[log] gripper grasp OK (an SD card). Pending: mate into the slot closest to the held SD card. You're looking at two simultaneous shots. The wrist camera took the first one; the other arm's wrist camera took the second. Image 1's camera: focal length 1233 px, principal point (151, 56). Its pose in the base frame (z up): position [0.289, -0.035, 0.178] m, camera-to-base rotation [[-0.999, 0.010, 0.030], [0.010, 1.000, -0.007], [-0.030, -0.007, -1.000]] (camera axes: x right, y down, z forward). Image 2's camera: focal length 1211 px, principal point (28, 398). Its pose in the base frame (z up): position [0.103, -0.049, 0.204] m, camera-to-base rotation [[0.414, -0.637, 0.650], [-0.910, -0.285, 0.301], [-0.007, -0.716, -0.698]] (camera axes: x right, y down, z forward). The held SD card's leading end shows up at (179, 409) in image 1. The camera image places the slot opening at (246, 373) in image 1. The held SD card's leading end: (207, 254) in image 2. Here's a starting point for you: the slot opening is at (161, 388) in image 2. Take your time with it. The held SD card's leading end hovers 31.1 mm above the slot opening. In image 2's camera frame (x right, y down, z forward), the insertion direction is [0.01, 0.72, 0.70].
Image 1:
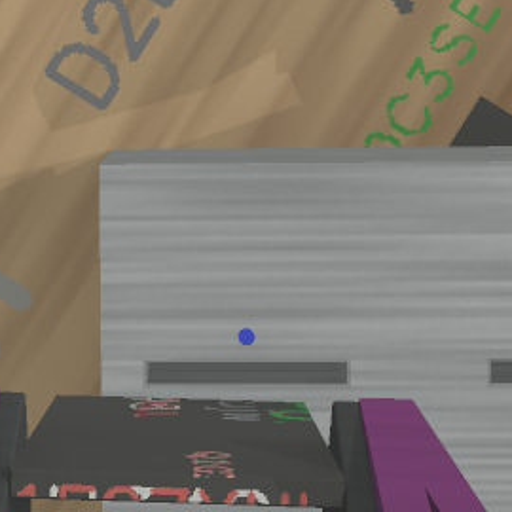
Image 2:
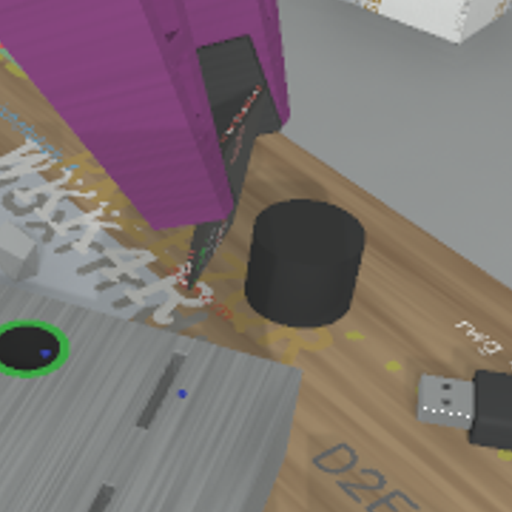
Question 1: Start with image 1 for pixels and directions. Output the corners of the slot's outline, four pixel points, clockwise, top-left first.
(146, 363), (347, 362), (347, 384), (146, 384)

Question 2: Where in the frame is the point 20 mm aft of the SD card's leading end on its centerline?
(177, 452)

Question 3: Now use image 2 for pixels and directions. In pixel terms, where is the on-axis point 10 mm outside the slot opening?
(165, 353)

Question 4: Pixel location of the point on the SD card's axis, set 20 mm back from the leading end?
(228, 171)

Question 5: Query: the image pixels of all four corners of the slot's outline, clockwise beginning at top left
(175, 351), (186, 354), (147, 428), (135, 424)

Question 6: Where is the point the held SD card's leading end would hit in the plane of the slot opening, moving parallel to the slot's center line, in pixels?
(193, 370)

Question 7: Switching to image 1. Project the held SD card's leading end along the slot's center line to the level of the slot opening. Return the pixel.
(181, 338)

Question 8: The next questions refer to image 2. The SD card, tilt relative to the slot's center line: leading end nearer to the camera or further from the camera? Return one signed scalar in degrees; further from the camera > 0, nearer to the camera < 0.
2

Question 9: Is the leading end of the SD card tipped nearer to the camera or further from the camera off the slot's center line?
further

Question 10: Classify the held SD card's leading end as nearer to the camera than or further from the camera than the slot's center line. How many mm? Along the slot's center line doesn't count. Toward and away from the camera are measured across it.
7 mm further

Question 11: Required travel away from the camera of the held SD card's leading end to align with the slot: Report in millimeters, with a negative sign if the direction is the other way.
-7

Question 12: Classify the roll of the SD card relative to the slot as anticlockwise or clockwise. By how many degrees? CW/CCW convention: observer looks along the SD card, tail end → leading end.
2 deg clockwise

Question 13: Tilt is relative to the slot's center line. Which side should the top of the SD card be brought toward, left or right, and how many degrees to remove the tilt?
Left, 6°

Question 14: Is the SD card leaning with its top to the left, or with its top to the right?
Top to the right

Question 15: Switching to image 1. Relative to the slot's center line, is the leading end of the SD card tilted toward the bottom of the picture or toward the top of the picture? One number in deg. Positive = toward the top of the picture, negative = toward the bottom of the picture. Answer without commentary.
-6

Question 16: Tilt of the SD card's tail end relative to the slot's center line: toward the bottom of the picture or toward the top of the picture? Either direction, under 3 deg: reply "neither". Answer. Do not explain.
up
